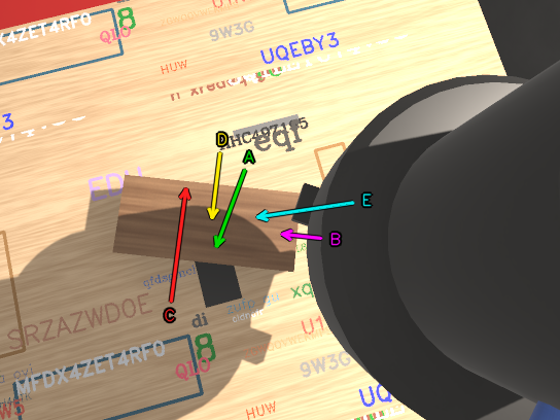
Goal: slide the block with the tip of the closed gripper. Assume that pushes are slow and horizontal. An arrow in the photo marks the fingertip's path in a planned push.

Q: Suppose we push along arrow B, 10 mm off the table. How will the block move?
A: It slides along with almost no turn.
